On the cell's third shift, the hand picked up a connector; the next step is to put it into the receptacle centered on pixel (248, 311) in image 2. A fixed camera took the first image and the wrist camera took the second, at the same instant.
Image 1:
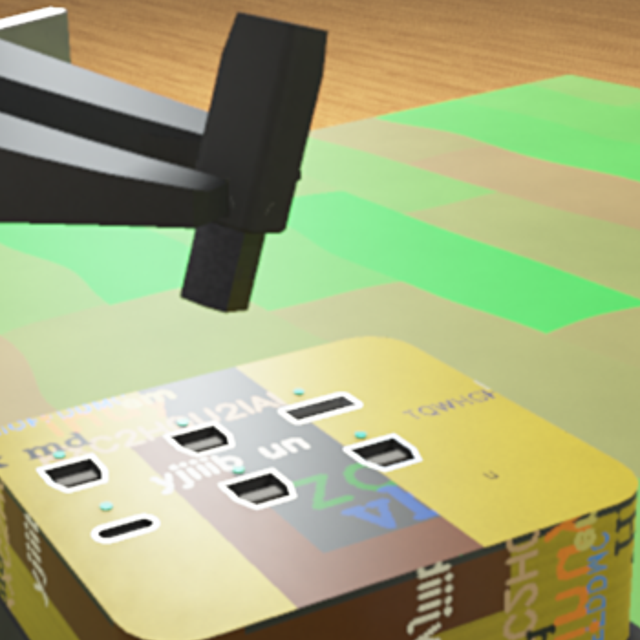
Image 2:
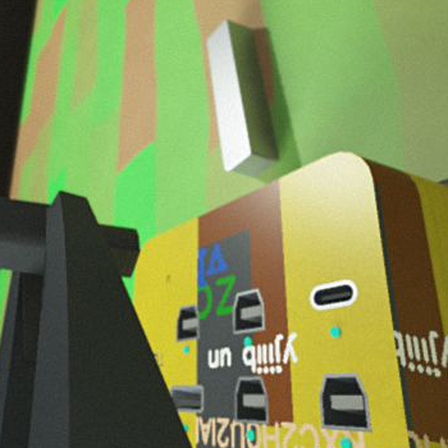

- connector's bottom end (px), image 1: (215, 304)
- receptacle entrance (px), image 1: (260, 489)
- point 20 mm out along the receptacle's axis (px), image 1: (256, 370)
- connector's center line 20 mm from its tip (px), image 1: (248, 167)
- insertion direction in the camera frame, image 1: [0.07, 0.95, 0.29]
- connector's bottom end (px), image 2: (135, 251)
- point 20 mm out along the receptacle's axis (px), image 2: (170, 292)
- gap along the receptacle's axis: 33.8 mm
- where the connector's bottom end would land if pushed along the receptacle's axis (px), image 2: (275, 287)
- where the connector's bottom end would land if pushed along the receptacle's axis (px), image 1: (224, 516)
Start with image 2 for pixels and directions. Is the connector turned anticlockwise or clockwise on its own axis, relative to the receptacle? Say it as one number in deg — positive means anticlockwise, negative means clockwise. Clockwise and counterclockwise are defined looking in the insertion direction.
25
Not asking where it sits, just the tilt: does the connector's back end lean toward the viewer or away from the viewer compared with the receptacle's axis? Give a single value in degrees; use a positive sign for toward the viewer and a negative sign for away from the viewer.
-16
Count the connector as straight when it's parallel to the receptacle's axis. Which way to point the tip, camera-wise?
Away from the camera.
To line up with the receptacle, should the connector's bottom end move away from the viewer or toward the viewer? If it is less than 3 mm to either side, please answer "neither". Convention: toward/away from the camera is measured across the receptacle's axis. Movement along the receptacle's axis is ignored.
away
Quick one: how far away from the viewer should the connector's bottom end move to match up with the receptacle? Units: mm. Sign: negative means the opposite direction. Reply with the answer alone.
6.8
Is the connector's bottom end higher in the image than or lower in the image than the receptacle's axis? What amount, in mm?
6.5 mm higher
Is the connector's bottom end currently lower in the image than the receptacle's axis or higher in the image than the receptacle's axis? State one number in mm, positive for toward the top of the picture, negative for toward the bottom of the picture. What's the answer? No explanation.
6.5
